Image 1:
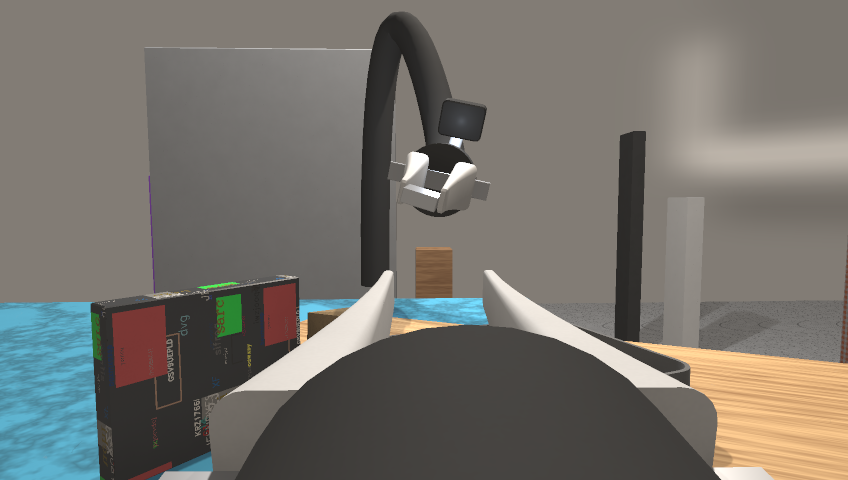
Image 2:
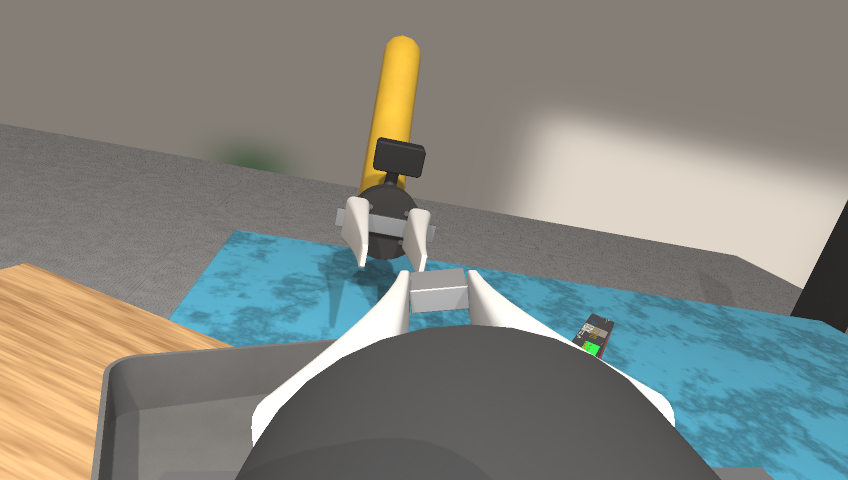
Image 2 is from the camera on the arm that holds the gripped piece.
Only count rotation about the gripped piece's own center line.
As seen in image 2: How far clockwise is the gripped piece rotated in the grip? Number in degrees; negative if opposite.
-5

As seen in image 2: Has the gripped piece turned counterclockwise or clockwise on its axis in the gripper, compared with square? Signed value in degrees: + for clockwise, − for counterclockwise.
-5

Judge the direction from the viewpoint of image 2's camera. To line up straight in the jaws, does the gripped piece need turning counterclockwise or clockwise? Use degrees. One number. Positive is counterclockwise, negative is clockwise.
-5
